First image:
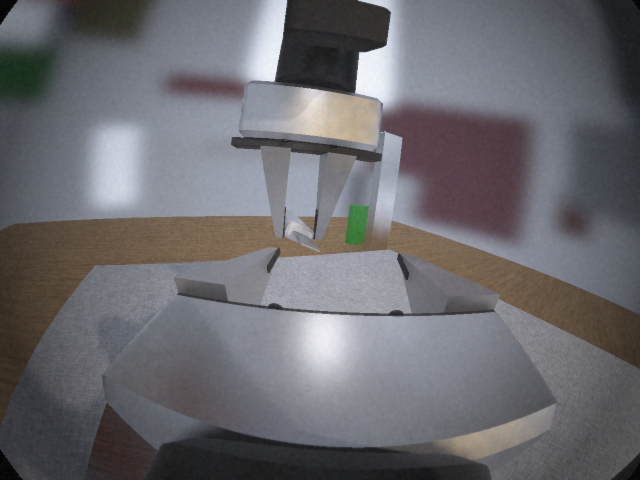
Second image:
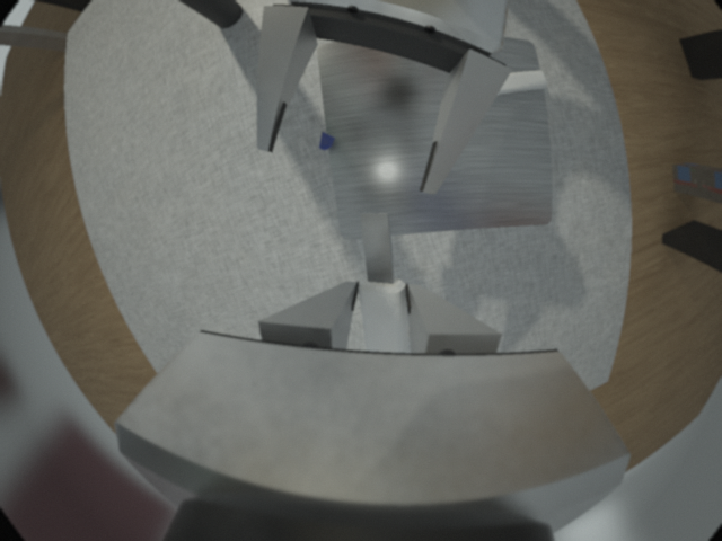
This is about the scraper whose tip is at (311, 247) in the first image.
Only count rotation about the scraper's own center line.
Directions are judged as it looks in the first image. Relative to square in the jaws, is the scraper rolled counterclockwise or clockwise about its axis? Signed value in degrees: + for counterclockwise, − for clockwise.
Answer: -21

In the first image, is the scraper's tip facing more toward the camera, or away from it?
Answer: Toward
